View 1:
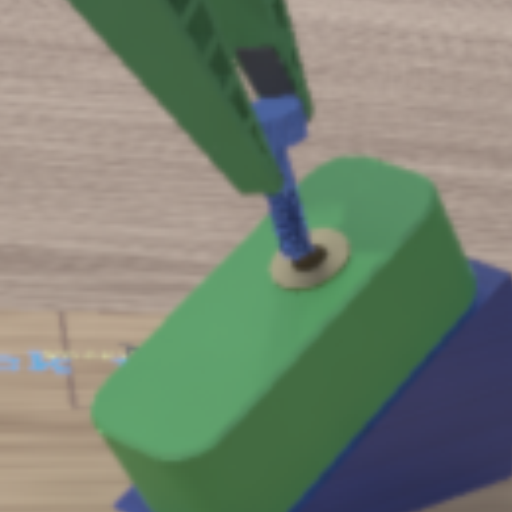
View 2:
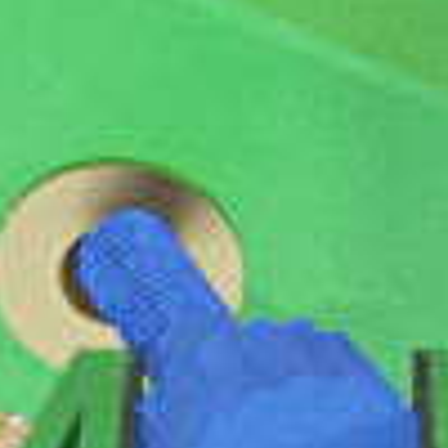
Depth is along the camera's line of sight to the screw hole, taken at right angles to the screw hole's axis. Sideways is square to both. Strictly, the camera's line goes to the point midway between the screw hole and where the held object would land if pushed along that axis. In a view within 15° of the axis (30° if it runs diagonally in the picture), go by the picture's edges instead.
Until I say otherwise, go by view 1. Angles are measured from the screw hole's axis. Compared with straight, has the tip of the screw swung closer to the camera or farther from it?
closer

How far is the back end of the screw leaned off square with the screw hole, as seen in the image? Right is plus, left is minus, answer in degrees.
11°

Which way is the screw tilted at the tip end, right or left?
Left

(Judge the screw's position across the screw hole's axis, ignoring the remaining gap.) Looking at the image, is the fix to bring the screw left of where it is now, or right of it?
The fix is to bring it right.

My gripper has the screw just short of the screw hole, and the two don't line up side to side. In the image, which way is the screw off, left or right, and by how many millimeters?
Left, 2 mm

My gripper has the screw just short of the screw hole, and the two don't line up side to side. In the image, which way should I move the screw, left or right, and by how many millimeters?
Right, 2 mm

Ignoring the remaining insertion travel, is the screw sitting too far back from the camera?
Yes.

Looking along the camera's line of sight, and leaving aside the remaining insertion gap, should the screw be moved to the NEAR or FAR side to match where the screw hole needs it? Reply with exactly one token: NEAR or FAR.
NEAR

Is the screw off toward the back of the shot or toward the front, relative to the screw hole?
Toward the back
